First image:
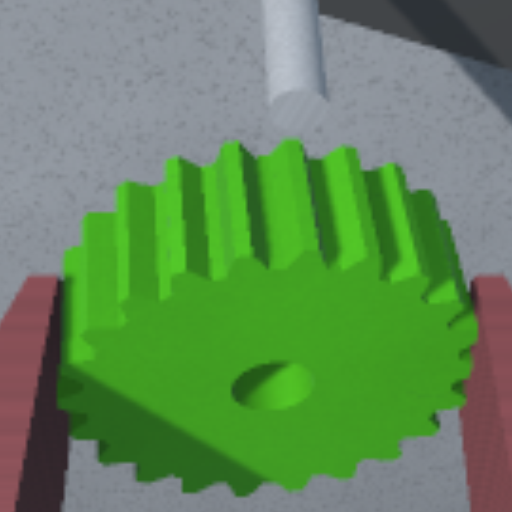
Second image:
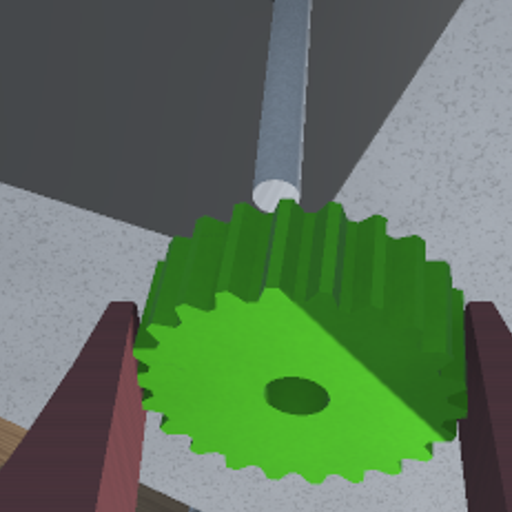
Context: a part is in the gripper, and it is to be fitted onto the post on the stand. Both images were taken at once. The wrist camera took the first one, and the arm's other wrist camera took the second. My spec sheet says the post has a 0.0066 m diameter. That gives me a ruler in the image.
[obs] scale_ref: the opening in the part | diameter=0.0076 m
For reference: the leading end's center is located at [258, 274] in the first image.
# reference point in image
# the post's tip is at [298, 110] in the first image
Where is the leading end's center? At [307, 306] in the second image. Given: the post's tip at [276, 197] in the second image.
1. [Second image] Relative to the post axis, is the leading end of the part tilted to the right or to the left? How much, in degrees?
4 degrees right
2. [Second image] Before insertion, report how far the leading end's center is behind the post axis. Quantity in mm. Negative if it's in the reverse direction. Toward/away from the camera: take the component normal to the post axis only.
-1.7
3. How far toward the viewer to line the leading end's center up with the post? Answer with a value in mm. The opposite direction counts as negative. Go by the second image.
-1.7
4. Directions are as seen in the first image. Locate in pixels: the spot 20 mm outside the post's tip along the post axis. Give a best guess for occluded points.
[311, 260]
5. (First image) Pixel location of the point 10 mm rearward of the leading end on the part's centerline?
[269, 362]
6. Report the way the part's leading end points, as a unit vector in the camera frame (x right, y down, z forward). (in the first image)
[-0.11, -0.64, 0.76]
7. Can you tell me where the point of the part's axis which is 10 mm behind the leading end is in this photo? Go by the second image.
[298, 377]
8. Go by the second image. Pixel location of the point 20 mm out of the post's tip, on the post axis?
[266, 310]
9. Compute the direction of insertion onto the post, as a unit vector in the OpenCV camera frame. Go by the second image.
[0.04, -0.61, 0.79]
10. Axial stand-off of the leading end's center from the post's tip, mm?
20.4 mm
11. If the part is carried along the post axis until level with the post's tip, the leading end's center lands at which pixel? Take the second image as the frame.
[312, 190]
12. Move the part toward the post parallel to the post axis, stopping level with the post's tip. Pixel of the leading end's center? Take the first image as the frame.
[252, 120]
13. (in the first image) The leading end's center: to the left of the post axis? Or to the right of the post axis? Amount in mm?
5.2 mm left
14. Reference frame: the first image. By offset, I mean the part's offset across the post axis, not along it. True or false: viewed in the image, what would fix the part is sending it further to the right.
True
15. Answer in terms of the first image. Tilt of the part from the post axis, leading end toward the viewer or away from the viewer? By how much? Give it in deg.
1 degree away
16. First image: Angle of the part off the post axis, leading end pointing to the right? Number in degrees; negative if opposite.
-4
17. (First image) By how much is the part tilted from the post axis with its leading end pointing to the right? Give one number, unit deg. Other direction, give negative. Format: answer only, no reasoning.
-4
